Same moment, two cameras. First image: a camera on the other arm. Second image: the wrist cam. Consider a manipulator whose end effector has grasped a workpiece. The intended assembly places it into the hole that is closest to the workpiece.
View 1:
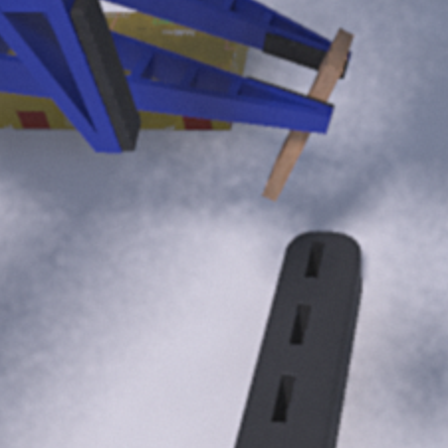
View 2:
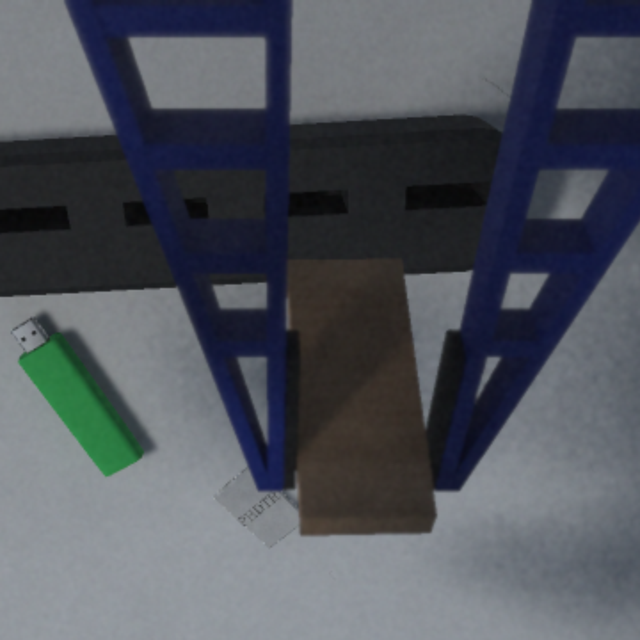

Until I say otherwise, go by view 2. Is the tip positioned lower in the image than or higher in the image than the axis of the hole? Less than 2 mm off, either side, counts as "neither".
Higher
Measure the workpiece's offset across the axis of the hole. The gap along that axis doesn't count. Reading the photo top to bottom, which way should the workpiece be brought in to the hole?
Toward the bottom
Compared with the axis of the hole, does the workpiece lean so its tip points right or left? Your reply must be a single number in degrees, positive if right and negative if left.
-1
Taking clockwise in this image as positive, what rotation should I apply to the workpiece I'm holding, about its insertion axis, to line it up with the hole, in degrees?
-3°
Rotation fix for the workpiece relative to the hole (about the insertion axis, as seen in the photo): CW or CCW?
CCW
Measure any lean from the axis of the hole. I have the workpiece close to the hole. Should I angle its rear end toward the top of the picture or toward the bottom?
Top
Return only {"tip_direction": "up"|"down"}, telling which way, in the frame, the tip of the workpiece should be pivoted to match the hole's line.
{"tip_direction": "down"}
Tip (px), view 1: [276, 179]
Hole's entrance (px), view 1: [300, 323]
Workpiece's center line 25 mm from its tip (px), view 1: [305, 119]
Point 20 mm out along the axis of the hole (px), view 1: [295, 285]
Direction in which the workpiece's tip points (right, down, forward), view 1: [-0.43, 0.56, 0.71]
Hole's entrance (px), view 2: [306, 204]
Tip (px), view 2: [343, 269]
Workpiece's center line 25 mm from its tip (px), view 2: [354, 387]
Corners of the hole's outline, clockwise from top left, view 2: [264, 194], [348, 190], [348, 213], [265, 218]
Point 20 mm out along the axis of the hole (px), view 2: [311, 225]
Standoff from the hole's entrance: 63 mm
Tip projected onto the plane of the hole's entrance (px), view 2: [320, 188]
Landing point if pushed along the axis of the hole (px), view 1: [293, 316]
